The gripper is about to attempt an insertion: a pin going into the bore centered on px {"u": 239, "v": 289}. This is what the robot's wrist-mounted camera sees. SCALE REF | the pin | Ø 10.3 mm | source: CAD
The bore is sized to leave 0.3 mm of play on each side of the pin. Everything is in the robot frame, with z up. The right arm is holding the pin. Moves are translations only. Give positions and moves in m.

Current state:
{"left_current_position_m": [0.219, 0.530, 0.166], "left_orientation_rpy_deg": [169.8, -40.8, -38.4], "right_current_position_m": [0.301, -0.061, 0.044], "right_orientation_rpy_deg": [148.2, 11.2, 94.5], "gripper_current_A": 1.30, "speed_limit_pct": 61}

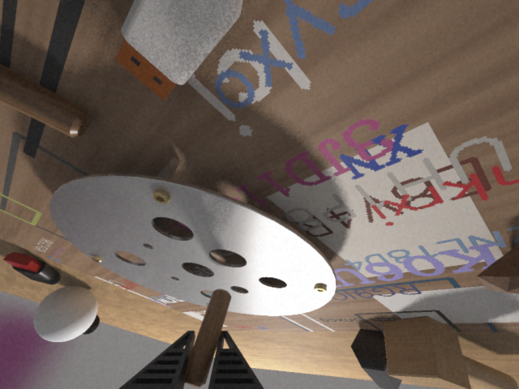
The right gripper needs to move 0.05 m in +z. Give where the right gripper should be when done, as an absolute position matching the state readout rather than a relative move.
[0.301, -0.061, 0.094]
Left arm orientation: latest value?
[169.8, -40.8, -38.4]
